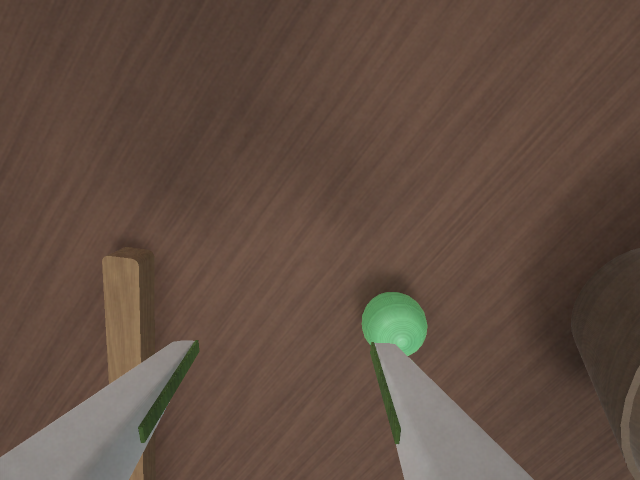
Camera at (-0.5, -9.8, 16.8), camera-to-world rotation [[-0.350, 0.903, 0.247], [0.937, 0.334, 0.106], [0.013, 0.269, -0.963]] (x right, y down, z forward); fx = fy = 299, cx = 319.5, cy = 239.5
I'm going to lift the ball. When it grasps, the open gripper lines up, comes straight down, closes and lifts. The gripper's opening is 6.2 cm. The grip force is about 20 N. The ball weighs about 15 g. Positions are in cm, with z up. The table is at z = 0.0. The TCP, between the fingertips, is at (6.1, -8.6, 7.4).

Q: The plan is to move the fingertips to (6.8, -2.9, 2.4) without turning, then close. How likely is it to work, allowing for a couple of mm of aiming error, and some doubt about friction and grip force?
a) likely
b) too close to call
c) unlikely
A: b

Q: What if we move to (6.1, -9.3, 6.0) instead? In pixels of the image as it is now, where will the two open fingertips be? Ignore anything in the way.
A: (195, 319) and (349, 321)

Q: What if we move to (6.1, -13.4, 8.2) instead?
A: (43, 314) and (238, 317)

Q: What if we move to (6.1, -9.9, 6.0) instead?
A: (179, 314) and (334, 316)

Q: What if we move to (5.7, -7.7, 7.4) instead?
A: (224, 343) and (395, 345)
